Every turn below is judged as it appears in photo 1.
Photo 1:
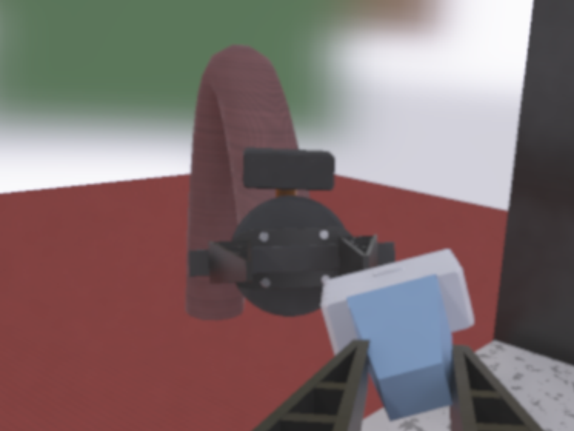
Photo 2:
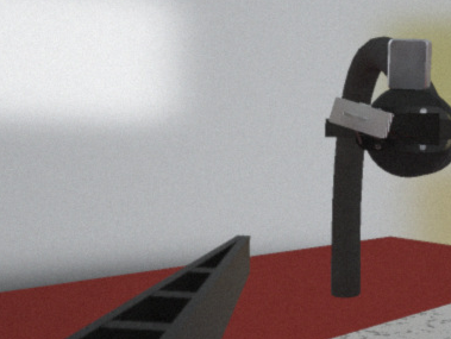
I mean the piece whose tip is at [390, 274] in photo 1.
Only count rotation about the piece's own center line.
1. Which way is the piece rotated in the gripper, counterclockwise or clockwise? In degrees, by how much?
16.7° counterclockwise

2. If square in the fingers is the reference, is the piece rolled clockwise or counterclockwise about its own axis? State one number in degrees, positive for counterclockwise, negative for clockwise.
16.7
